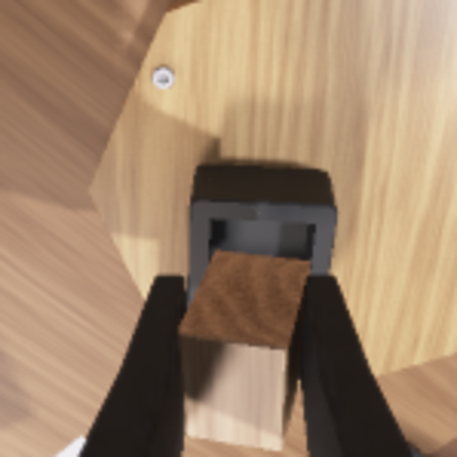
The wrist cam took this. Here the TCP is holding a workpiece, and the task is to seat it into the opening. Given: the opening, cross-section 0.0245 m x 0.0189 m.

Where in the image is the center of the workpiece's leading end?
(262, 307)
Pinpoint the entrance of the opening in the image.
(258, 277)
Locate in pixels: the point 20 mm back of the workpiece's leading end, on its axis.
(234, 390)
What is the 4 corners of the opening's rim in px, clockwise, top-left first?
(210, 218), (316, 223), (302, 329), (206, 325)
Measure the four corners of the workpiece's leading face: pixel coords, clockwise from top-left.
(216, 249), (310, 260), (304, 360), (219, 348)
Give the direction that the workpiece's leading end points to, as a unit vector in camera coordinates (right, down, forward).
[0.21, -0.43, 0.88]
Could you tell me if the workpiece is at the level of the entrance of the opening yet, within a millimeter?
No
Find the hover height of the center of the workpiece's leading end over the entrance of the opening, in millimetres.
16.6 mm
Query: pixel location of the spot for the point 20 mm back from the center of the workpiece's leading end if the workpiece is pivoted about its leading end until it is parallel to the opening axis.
(264, 394)
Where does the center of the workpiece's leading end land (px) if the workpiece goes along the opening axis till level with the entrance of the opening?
(260, 250)
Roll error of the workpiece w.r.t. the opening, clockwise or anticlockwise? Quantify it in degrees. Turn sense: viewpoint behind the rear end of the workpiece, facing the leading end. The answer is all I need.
Anticlockwise, 3°
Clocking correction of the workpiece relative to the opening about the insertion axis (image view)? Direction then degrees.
CW 3 deg
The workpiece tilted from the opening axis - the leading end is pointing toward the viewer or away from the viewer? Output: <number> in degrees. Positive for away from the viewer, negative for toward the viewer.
1
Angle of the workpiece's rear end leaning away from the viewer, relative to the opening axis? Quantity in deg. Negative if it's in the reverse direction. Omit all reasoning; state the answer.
-1
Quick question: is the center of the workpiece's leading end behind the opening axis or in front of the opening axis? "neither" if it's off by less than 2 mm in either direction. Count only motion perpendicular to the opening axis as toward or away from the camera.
In front
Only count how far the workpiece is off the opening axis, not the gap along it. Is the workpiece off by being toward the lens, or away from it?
Toward the lens, 5.9 mm.
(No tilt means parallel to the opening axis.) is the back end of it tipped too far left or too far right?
left
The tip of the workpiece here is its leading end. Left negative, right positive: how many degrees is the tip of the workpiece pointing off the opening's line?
12°
